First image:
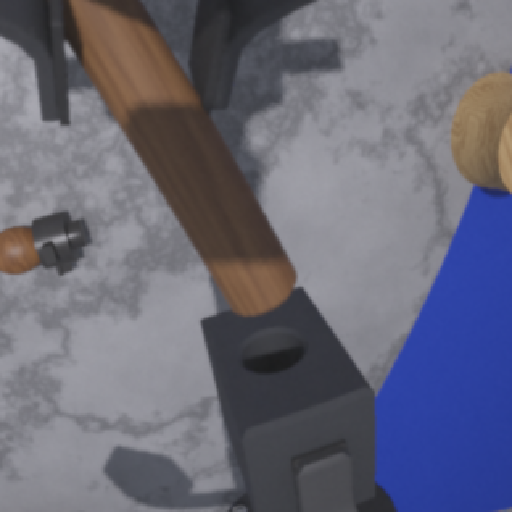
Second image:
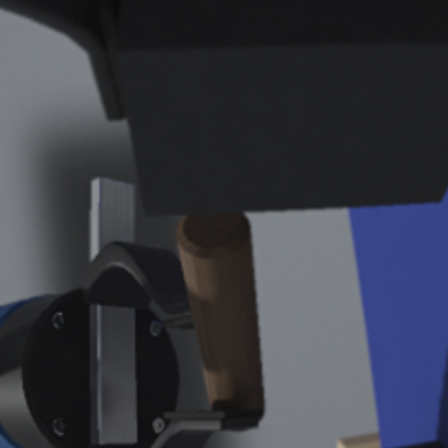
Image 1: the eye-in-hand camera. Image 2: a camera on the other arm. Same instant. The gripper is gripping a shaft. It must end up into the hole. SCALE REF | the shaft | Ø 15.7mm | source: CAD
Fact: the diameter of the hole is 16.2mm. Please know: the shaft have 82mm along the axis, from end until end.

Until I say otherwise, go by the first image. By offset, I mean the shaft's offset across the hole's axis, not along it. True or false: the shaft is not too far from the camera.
True
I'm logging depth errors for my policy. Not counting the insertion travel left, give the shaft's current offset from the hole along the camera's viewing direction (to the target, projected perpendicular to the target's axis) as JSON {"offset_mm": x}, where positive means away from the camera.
{"offset_mm": -14}
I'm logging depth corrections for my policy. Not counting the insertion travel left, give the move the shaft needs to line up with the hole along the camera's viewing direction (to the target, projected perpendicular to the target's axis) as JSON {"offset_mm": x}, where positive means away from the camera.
{"offset_mm": 14}
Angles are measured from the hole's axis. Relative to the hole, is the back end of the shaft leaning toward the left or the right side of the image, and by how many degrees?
Toward the left side, 16 degrees
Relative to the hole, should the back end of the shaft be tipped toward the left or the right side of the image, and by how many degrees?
Toward the right side, 16 degrees
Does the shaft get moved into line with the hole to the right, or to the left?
left
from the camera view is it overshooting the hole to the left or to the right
to the right
